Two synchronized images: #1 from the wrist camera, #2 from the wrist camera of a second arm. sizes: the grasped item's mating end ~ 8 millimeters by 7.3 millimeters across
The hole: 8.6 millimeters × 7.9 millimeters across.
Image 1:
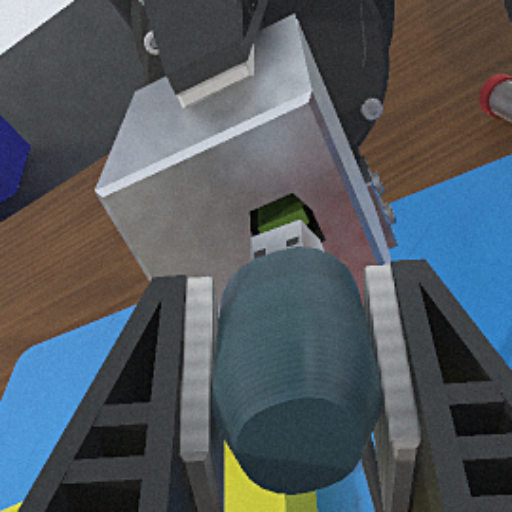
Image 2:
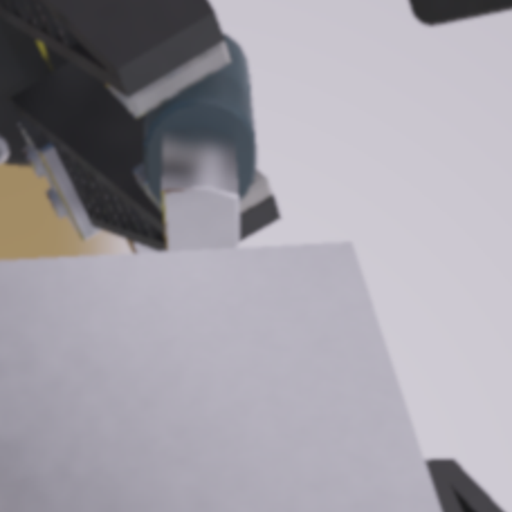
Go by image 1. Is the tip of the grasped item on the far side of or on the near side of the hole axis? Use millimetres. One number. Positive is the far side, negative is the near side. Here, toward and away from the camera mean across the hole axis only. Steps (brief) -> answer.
Image 1: tip at [287, 257], hole at [283, 228]
Image 2: tip at [201, 225], hole at [170, 347]
Let g be the gap along the axis, d the offset away from image 1's camera, and s the offset to the right in image 1
s ≈ 0.2 mm
In image 1 it looks 3.2 mm out along the axis: 0.42 g + 0.91 d = 3.2
In image 2 it looks 11.3 mm out along the axis: 0.6 g - 0.21 d + 0.77 s = 11.3
Solving: g = 17.1 mm, d = -4.4 mm
=> -4.4
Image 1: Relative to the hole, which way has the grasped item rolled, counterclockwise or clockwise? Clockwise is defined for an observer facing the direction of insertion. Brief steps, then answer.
Across its tip, its midline runs from [253, 269] to [322, 244]
Matched to the hole, that would run from [254, 271] to [321, 242]
So it's rolled about 4° clockwise
=> Clockwise
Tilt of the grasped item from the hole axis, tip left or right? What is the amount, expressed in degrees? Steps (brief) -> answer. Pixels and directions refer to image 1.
Tip at [287, 257]
30 mm back along its center line: [297, 408]
If it were straight, that would be at [301, 429]
The difference has a component of 2.8 px left
At about 12.82 px/mm, that's 2.8 / 12.82 = 0.2 mm
Its back end leans asin(0.2 / 30) = 0° that way
=> 0°
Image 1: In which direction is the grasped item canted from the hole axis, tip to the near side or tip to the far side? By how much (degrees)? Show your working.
If it were straight, the grasped item would be seen about 27° from end-on
It's seen about 23° from end-on
Its back end leans 27 - 23 = 4° to the near side, so its tip points to the far side
=> Far side, 4°
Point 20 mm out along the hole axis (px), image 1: [289, 305]
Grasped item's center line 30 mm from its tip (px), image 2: [198, 85]
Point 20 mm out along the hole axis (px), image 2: [158, 227]
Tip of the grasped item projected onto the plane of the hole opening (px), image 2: [217, 329]
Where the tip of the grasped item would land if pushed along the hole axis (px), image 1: [282, 196]
